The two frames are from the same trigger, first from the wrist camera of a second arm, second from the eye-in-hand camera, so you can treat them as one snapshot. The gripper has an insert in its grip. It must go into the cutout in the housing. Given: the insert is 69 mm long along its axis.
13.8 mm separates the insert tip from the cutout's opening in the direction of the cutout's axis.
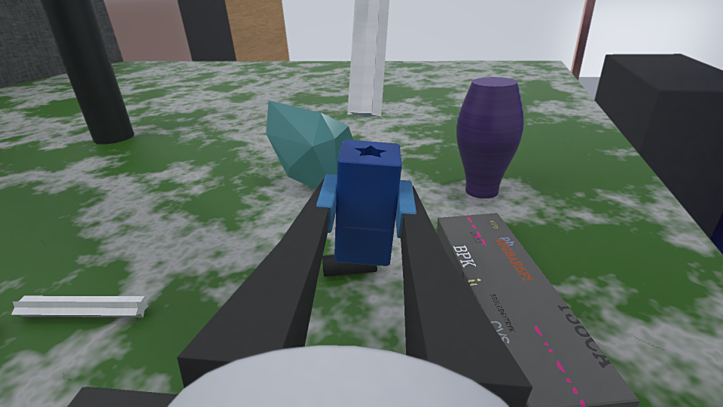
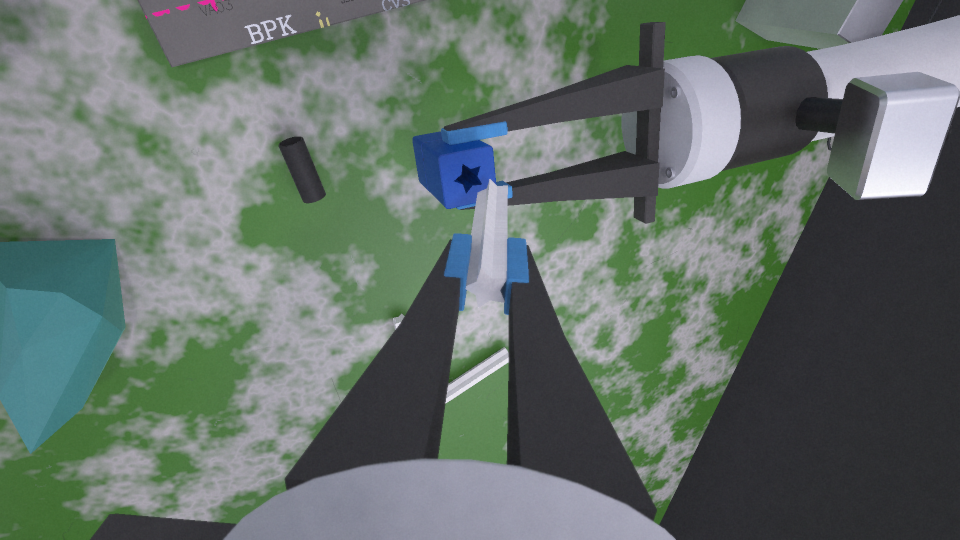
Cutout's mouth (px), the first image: (370, 151)
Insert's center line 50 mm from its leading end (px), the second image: (489, 254)
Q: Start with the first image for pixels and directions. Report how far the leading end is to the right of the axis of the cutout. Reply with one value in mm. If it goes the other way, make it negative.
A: -3
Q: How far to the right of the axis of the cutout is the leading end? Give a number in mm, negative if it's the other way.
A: -3
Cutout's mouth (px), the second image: (469, 177)
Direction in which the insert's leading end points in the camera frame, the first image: [-0.07, 0.99, 0.09]
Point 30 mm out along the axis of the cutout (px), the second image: (499, 200)
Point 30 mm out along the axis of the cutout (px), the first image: (377, 60)
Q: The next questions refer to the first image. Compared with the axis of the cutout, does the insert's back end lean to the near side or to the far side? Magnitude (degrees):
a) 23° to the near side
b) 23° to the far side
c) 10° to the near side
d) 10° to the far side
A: b
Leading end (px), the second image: (493, 193)
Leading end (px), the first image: (363, 114)
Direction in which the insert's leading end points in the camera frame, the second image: [0.05, -0.47, 0.88]
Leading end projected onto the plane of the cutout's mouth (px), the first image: (360, 155)
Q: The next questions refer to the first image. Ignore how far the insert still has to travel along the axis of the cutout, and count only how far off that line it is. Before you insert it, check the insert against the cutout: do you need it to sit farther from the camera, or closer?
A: Farther
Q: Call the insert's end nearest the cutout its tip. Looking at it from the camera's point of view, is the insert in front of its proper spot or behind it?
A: front
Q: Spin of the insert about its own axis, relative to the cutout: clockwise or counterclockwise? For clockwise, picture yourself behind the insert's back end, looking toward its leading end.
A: Clockwise
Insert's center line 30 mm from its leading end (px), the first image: (369, 17)
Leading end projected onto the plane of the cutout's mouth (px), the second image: (480, 184)
